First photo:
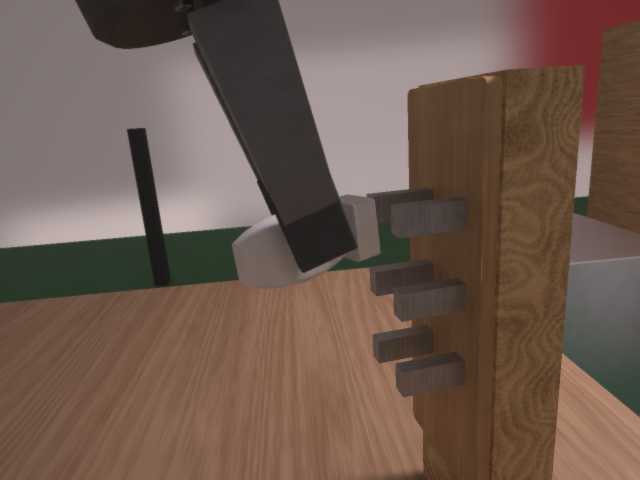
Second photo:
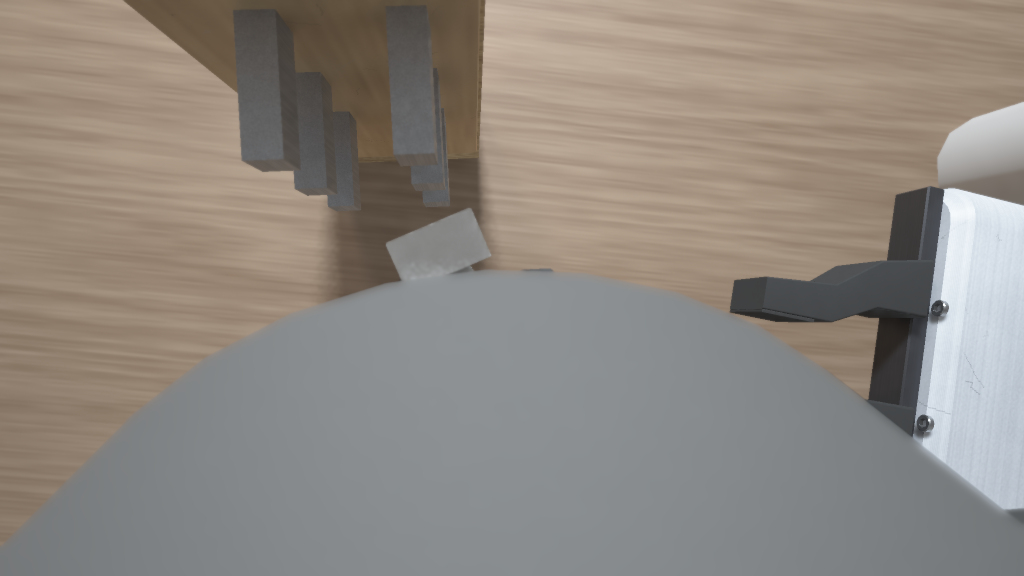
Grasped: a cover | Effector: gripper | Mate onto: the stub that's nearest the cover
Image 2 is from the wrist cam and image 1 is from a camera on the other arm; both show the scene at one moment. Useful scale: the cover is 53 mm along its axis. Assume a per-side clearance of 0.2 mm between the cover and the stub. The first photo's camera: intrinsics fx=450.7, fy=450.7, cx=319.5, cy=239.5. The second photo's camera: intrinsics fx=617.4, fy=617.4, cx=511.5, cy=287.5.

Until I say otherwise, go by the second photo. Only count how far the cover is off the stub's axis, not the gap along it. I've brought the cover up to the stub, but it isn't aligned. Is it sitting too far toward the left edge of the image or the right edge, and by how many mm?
The right edge, 2.1 mm
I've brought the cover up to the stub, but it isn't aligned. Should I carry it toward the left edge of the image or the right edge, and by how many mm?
The left edge, 2.1 mm
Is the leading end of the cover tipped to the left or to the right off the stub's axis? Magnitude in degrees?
21 deg left
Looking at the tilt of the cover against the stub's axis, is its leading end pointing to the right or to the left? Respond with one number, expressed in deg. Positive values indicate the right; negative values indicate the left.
-21
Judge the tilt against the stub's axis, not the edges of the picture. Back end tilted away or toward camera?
away
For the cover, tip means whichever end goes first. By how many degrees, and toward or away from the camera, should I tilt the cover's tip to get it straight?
3 degrees, away from the camera.
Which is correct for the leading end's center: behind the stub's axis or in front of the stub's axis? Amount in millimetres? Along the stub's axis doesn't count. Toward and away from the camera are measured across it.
1.5 mm in front
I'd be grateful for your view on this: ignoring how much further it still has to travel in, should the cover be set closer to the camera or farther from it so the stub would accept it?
farther
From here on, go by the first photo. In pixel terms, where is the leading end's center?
(363, 223)
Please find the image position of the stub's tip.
(395, 221)
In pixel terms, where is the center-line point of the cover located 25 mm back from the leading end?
(309, 241)
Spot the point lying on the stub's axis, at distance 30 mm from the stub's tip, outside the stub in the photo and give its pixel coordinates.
(322, 230)
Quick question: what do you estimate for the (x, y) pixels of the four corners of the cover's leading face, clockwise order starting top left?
(345, 193), (375, 198), (381, 254), (352, 246)
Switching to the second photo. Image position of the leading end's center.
(430, 226)
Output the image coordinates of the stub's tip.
(416, 160)
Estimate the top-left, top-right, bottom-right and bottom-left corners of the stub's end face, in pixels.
(393, 154), (434, 153), (437, 164), (400, 166)
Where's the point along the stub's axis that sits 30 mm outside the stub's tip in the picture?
(424, 301)
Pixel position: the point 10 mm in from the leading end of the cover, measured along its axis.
(449, 269)
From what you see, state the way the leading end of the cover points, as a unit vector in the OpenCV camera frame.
[-0.39, -0.91, -0.11]
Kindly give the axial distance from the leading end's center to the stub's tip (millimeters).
14.2
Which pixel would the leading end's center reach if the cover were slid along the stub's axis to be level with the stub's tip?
(426, 158)
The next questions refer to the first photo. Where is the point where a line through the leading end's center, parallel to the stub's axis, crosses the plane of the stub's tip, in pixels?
(397, 219)
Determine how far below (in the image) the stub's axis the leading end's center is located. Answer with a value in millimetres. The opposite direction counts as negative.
-0.7
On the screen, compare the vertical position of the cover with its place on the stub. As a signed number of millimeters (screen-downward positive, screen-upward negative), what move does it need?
+0.7 mm
